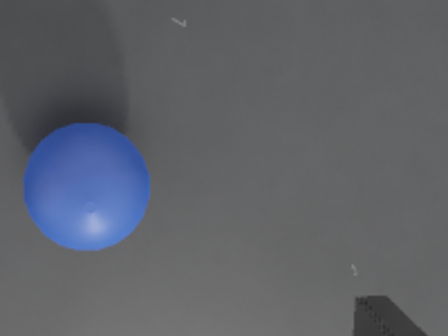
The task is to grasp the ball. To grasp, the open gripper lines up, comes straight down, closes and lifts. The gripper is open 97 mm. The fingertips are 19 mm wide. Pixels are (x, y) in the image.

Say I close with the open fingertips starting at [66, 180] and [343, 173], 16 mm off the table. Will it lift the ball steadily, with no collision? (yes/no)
no
